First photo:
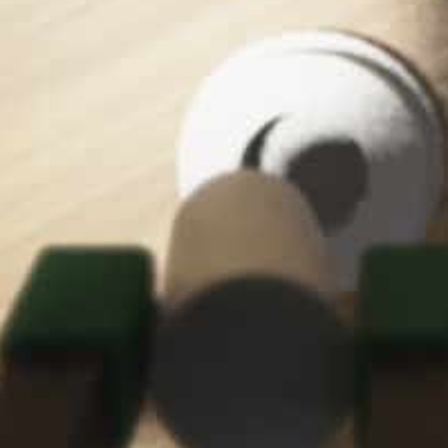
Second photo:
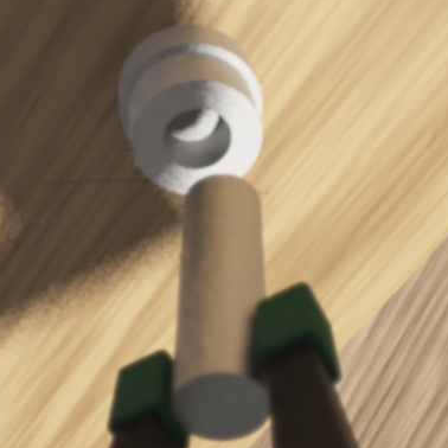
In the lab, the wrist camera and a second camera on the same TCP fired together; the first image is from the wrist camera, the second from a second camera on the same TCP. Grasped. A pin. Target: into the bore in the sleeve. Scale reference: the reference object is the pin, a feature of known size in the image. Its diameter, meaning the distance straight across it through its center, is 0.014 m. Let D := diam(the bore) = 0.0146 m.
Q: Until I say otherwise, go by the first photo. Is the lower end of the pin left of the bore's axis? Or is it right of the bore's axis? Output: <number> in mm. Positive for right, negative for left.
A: -3
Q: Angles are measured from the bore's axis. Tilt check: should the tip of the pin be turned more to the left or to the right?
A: right
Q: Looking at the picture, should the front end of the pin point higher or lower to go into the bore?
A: lower
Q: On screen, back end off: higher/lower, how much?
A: Lower, 2°
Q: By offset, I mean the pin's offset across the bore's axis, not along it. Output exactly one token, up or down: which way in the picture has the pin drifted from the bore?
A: down
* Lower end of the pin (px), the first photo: [244, 242]
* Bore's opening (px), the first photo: [302, 176]
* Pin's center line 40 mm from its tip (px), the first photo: [252, 344]
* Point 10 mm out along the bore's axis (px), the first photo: [296, 186]
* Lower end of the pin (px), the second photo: [222, 205]
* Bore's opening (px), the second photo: [197, 139]
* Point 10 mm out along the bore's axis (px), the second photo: [202, 164]
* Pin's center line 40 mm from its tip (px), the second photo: [221, 363]
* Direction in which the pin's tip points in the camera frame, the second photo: [-0.01, -0.60, 0.80]
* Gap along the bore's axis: 31 mm
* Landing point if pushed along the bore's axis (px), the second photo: [204, 122]
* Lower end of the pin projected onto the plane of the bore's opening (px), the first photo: [272, 201]
